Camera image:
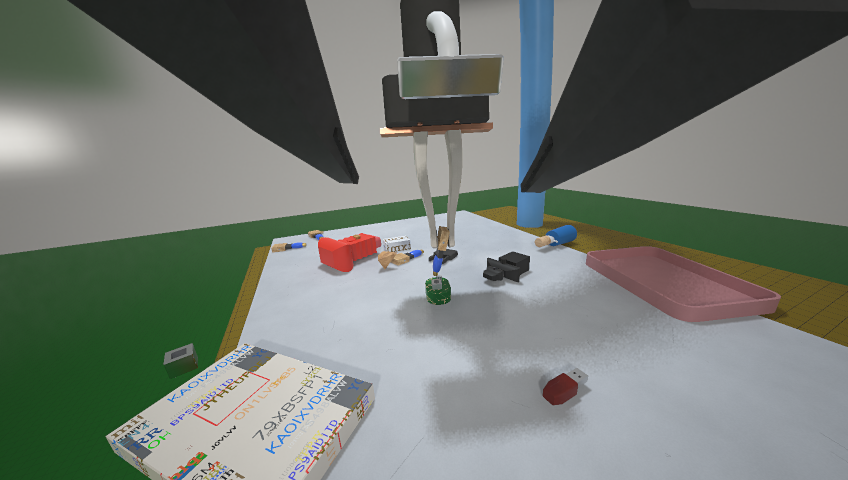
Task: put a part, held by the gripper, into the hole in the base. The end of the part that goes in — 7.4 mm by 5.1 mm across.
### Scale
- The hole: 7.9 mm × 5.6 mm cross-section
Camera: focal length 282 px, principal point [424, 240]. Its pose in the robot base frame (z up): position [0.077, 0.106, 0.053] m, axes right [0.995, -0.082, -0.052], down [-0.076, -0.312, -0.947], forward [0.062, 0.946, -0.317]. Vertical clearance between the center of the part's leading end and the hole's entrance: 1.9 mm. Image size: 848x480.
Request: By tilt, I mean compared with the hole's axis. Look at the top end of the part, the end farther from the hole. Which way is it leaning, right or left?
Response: Right
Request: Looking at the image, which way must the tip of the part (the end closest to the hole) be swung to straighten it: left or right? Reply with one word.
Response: right
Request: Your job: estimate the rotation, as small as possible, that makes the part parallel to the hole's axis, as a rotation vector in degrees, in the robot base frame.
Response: [1, -13, 0]
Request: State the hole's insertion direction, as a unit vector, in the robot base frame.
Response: [0.00, 0.00, -1.00]
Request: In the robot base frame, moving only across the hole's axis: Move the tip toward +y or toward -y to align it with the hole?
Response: -y
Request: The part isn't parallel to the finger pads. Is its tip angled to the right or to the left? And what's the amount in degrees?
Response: Left, 13 degrees
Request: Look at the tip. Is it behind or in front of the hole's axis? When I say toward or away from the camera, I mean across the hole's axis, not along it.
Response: Behind
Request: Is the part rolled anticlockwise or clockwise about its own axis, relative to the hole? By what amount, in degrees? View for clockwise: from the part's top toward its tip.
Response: Unclear from this view: probably between 13 degrees clockwise and 54 degrees anticlockwise. I'd look again from closer, or from another side.
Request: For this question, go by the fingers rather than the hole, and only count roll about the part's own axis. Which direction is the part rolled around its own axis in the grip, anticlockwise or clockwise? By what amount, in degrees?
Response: Hard to tell from this view: somewhere between 18 degrees clockwise and 49 degrees anticlockwise. I'd look again from closer, or from another side.
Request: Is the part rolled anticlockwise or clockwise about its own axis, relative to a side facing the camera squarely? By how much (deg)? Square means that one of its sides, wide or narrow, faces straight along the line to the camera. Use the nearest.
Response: Can't tell exactly from this view: probably between 30 degrees clockwise and 38 degrees anticlockwise. A closer look or another angle would help.
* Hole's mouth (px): [436, 281]
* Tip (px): [435, 274]
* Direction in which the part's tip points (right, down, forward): [-0.17, 0.94, 0.28]
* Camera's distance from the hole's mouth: 29.4 cm
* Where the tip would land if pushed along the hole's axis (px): [435, 276]
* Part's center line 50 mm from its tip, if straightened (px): [433, 230]
